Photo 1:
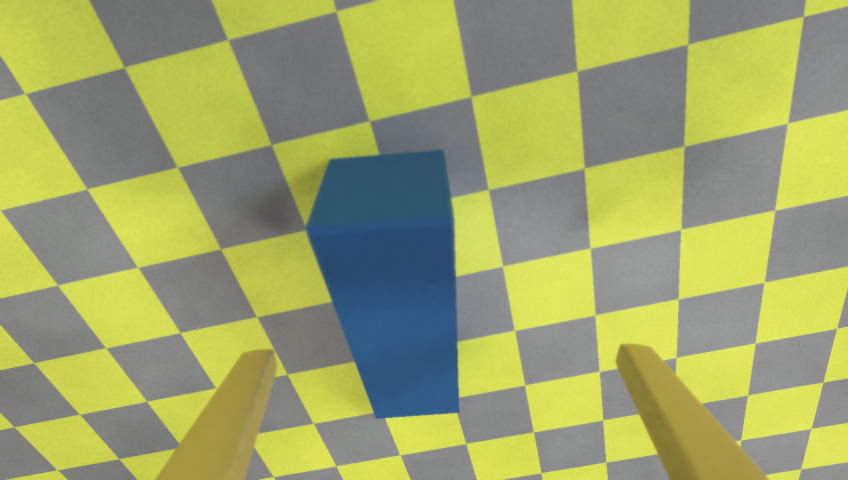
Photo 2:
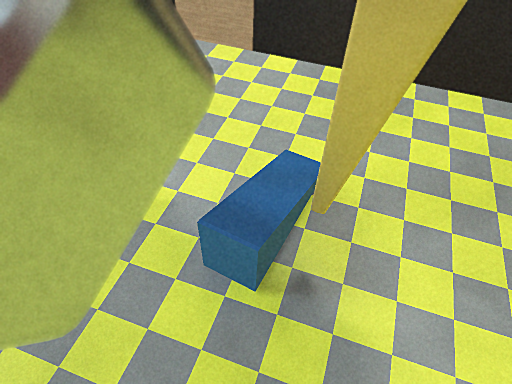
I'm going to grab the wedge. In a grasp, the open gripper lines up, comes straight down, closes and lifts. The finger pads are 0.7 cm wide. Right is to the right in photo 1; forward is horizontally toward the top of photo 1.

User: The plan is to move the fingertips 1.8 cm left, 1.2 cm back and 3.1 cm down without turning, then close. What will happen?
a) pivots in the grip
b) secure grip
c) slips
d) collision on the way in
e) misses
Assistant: b

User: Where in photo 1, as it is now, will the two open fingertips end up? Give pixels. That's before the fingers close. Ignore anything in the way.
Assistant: [243, 312] and [506, 309]

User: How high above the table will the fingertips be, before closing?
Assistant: 1.0 cm
